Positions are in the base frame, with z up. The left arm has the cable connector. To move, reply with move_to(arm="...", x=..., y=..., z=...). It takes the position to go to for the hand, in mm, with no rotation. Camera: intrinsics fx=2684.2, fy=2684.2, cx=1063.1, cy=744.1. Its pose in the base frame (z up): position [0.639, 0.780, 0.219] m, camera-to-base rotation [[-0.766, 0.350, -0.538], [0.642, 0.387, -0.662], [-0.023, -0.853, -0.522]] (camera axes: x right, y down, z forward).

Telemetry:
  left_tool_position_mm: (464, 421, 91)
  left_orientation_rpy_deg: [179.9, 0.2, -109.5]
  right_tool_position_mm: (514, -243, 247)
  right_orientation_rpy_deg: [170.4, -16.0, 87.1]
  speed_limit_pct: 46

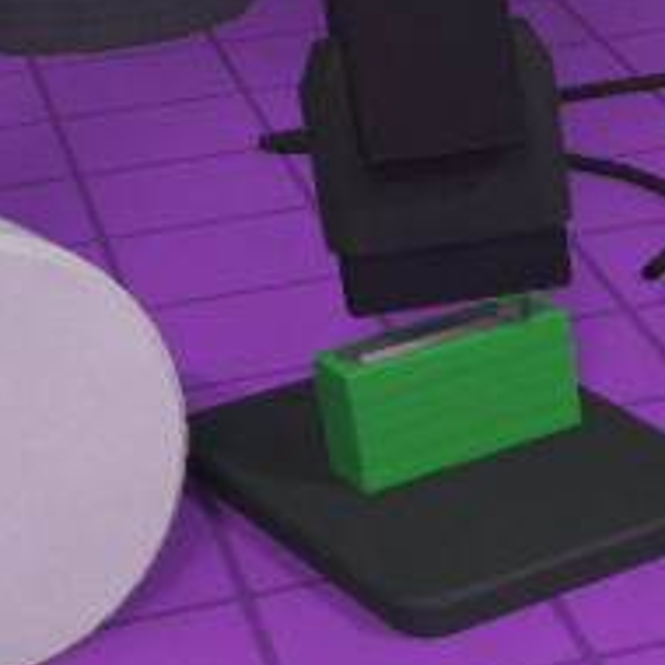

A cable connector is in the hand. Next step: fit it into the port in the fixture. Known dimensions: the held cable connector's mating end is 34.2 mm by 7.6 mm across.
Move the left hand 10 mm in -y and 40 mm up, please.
move_to(arm="left", x=464, y=411, z=131)
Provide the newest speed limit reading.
46%
